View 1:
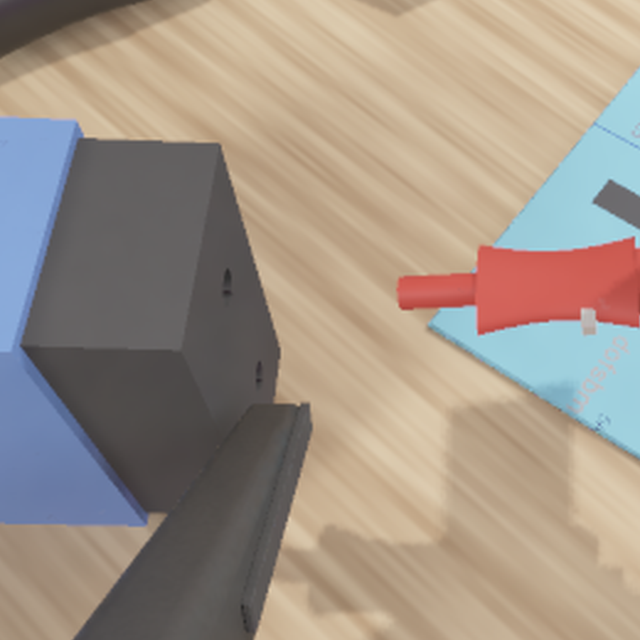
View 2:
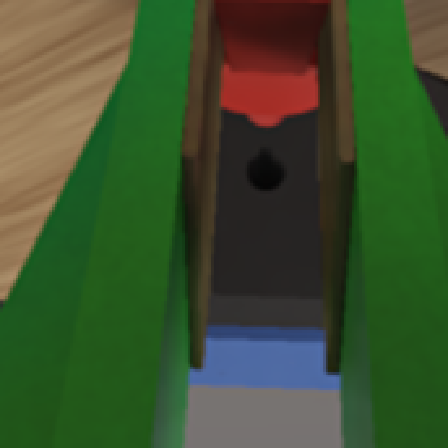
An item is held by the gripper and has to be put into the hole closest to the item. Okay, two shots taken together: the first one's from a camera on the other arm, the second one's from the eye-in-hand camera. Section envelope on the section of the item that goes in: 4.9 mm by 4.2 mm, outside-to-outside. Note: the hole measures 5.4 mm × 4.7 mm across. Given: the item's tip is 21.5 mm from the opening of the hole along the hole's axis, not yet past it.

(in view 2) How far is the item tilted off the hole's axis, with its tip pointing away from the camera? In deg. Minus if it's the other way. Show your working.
If it were straight, the item would be seen about 21° from end-on
It's seen about 11° from end-on
Its tail end leans 21 - 11 = 10° nearer to the camera, so its tip points further from the camera
Final answer: 10
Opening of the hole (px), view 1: [227, 287]
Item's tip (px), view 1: [400, 293]
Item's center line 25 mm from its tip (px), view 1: [599, 283]
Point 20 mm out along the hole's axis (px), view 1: [388, 292]
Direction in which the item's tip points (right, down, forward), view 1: [-0.99, 0.05, 0.11]
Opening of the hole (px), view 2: [265, 171]
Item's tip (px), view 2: [266, 106]
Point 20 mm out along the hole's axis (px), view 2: [266, 112]
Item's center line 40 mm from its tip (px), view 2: [270, 5]
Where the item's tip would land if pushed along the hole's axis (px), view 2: [265, 171]
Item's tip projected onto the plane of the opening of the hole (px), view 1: [227, 287]
